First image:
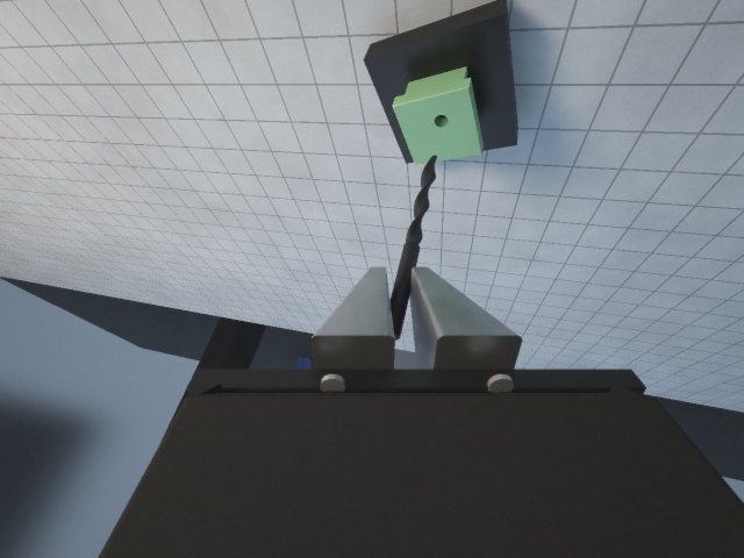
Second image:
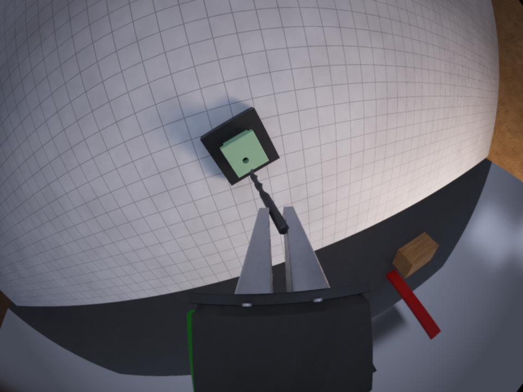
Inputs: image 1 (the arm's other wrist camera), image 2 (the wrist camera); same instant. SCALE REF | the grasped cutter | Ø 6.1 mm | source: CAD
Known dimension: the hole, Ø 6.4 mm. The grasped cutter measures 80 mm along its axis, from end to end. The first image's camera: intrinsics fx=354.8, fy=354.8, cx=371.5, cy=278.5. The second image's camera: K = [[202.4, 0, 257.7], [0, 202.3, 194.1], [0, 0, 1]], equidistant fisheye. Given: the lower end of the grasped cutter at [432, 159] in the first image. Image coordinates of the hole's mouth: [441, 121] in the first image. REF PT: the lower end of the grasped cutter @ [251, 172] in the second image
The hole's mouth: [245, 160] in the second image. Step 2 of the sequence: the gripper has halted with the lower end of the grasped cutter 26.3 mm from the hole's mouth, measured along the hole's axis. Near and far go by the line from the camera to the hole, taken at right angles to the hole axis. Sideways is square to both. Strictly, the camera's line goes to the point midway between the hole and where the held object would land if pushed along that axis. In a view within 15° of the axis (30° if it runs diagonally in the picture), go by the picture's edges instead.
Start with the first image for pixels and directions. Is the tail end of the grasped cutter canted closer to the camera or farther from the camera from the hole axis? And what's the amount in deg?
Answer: farther, 2°

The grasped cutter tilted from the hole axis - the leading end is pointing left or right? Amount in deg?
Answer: right, 1°
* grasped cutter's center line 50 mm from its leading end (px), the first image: [409, 259]
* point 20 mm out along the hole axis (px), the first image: [434, 150]
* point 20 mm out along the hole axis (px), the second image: [249, 168]
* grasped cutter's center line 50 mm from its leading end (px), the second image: [268, 201]
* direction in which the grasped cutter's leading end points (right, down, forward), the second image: [-0.24, -0.47, 0.85]
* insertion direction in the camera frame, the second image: [-0.23, -0.50, 0.83]
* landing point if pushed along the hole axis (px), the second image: [245, 161]
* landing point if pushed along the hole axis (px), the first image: [441, 120]
